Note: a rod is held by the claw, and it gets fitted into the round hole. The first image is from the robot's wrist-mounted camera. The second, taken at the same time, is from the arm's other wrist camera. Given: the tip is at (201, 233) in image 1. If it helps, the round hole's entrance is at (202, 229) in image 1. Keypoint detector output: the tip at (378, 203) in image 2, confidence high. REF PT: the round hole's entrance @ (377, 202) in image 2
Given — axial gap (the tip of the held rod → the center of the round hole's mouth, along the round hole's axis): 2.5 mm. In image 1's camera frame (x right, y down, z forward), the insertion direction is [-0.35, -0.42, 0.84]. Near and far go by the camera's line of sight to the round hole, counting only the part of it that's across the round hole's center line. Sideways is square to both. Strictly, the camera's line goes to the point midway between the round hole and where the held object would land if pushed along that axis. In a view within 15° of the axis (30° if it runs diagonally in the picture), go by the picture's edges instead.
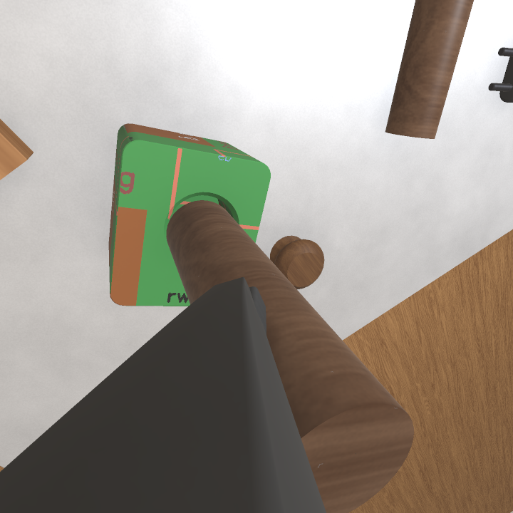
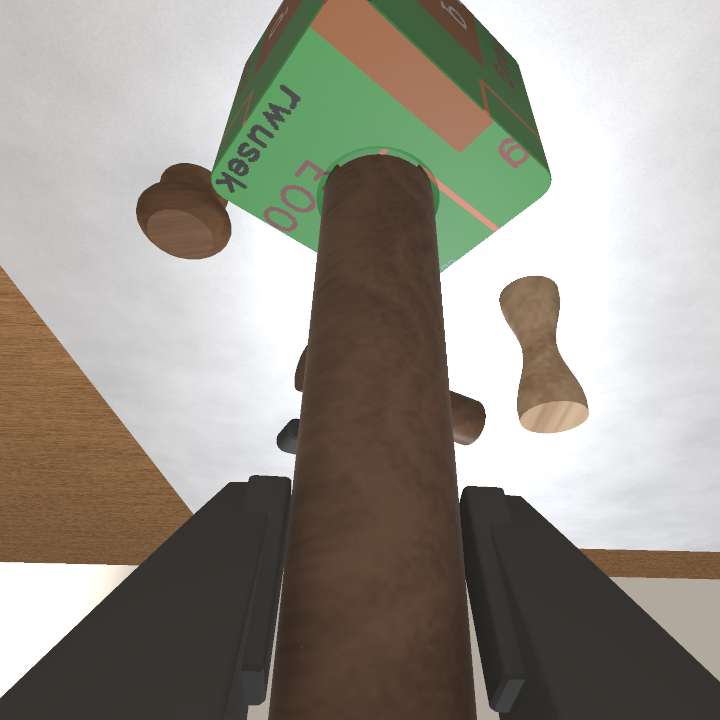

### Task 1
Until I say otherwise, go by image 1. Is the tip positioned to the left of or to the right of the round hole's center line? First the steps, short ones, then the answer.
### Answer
Tip at (201, 233), round hole at (202, 229)
Gap along the axis ≈ 2.5 mm
Pushed straight in, it lands at (199, 231)
Its miss has a component of 3.5 px left
Scale that way ≈ 2.45 px/mm
Offset = 3.5 / 2.45 = 1.4 mm
Answer: Left
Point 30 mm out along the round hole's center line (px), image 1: (222, 260)
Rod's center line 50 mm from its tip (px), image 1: (238, 294)
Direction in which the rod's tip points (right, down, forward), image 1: [-0.35, -0.42, 0.84]
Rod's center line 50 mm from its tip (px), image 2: (376, 368)
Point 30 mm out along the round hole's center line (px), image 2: (376, 288)
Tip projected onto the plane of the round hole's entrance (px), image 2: (378, 197)
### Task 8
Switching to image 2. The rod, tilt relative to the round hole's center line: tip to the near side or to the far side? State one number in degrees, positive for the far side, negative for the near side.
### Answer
0
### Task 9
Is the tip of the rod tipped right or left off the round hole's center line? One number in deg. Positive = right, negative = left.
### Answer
0
